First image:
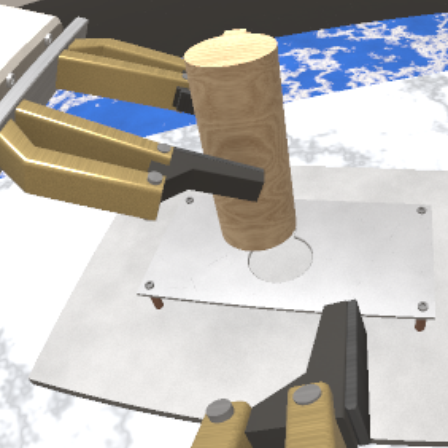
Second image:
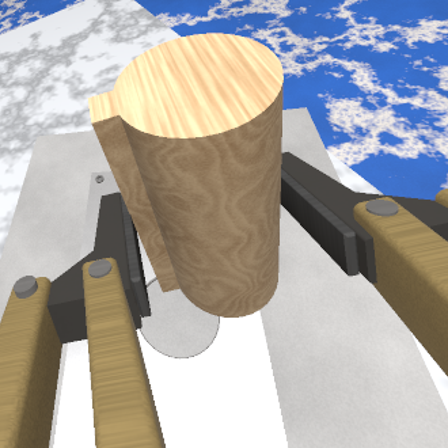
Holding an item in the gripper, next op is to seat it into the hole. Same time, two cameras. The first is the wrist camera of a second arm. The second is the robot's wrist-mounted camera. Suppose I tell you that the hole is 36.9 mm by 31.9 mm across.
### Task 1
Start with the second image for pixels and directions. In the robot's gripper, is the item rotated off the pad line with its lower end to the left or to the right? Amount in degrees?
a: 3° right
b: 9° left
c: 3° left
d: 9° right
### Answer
a
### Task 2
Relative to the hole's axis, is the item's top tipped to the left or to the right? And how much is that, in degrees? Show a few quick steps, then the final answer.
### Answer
Lower end at (223, 265)
50 mm back along its center line: (206, 165)
If it were straight, that would be at (217, 164)
The difference has a component of 11.2 px to the left
At about 4.43 px/mm, that's 11.2 / 4.43 = 2.5 mm
Its top leans asin(2.5 / 50) = 3° that way, so its lower end points to the right
Answer: 3° left
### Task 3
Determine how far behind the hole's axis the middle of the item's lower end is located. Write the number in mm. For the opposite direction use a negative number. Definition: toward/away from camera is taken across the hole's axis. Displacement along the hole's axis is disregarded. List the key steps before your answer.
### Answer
The second image: lower end at (223, 265), hole at (176, 312)
The first image: lower end at (258, 224), hole at (280, 257)
Let g be the gap along the axis, d the offset away from the second image's camera, and s the offset to the right in the second image
s ≈ 18.7 mm
In the second image it looks 10.1 mm out along the axis: 0.36 g + 0.92 d - 0.14 s = 10.1
In the first image it looks 14.6 mm out along the axis: 0.69 g - 0.18 d - 0.7 s = 14.6
Solving: g = 39.7 mm, d = -1.7 mm
Answer: -1.7
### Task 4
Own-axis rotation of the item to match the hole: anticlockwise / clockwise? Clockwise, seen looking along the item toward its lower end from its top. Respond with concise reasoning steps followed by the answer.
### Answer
Across its lower end, its midline runs from (167, 278) to (281, 252)
Matched to the hole, that would run from (165, 267) to (286, 263)
So it's rolled about 12° anticlockwise
Answer: Clockwise
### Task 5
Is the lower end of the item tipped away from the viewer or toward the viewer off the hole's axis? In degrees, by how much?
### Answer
0°
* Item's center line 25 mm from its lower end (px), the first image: (250, 175)
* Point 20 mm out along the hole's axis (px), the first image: (274, 228)
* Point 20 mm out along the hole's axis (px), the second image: (170, 290)
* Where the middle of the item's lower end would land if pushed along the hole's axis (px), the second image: (226, 314)
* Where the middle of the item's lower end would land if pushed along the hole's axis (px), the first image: (271, 286)
